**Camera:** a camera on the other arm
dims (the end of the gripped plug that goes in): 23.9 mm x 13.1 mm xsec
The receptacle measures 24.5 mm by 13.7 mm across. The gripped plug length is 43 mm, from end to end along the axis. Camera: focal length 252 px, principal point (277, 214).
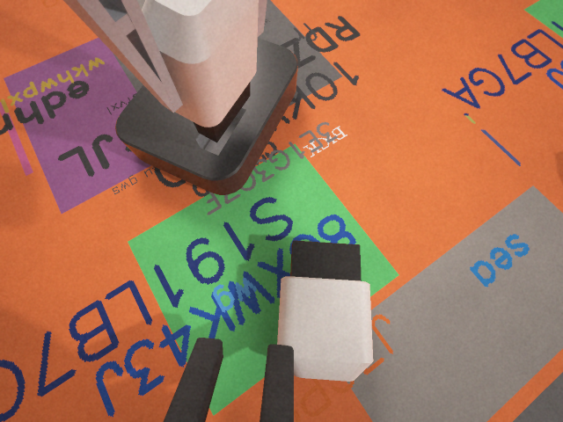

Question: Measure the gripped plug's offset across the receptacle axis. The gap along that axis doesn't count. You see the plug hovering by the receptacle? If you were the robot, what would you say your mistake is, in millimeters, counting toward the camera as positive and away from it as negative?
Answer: +2.0 mm

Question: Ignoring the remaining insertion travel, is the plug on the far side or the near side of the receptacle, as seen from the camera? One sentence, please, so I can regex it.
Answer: It is on the near side.

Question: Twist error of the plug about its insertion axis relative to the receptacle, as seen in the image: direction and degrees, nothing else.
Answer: clockwise 2.8°

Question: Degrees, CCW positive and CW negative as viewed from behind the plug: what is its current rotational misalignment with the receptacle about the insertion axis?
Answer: -2.8°

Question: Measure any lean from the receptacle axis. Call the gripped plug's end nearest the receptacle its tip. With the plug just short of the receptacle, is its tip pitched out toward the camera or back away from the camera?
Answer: Back away from the camera

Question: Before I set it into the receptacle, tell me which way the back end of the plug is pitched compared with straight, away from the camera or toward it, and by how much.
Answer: Toward the camera by 4.7°

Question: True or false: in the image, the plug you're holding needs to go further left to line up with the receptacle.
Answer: True

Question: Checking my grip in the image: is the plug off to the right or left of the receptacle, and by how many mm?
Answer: Right, 2.1 mm

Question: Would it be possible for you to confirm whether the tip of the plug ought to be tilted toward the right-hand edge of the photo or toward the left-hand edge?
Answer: It ought to be tilted toward the right-hand edge.
